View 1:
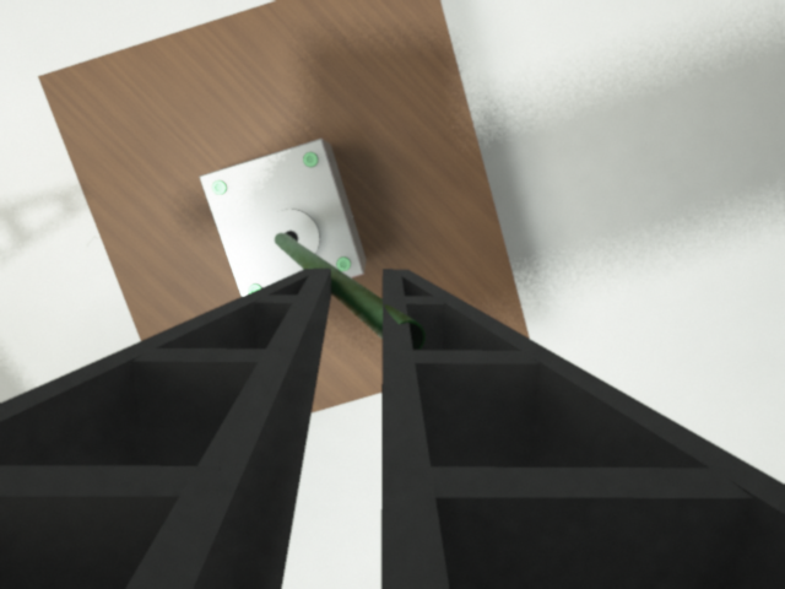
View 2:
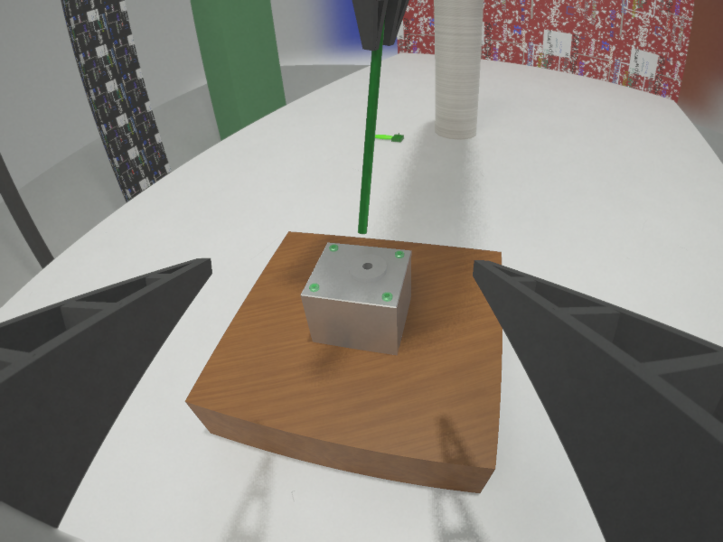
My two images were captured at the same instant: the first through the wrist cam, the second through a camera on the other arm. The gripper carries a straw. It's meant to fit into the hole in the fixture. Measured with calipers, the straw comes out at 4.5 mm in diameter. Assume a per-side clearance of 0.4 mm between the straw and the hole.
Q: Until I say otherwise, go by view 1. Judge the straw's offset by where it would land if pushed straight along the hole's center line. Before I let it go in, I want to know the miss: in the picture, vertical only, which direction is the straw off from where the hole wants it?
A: Up
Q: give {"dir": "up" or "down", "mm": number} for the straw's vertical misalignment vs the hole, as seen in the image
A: {"dir": "up", "mm": 1.4}
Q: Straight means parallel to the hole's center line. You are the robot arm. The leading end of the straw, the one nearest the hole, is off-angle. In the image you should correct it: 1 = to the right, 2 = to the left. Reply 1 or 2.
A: 1
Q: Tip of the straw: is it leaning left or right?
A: Left.
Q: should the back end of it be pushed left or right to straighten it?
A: left
